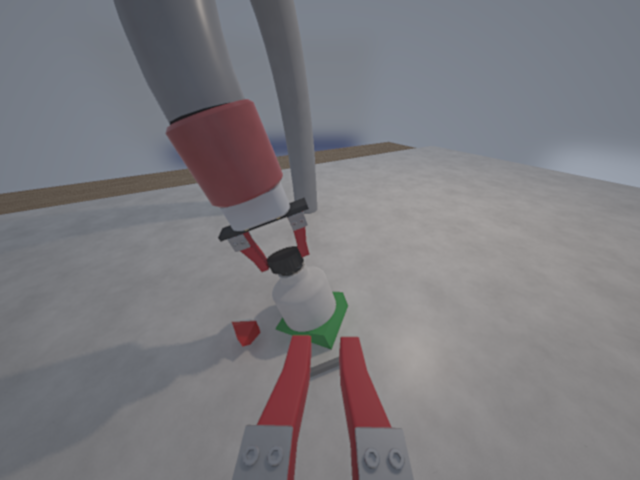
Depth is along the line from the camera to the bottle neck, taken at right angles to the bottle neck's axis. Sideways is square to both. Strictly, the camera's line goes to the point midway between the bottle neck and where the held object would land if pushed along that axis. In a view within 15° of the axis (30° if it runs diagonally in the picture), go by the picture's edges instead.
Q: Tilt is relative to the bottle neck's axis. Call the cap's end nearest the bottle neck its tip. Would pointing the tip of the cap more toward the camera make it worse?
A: Yes
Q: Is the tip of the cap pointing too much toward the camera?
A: Yes
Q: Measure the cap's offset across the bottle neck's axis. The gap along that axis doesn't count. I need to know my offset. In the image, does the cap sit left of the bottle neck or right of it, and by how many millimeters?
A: Left of it, 2.4 mm
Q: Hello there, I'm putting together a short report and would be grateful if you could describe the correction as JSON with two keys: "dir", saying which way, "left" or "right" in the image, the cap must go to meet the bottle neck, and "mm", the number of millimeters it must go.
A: {"dir": "right", "mm": 2.4}
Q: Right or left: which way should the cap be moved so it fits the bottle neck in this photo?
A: right
